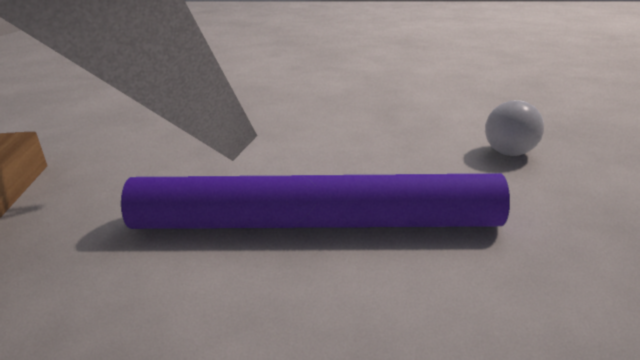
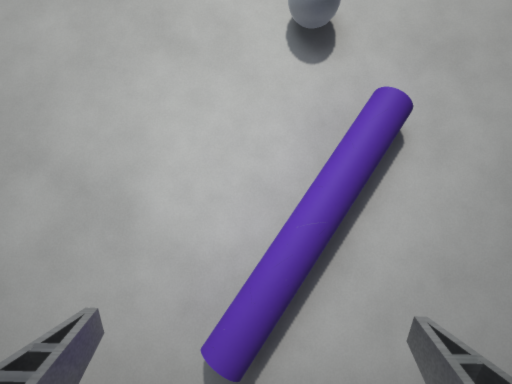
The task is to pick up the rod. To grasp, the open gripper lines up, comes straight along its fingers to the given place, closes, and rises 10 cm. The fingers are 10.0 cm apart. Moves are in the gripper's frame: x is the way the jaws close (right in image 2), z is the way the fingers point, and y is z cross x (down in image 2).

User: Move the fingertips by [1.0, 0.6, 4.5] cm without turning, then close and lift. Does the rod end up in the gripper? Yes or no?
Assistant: No
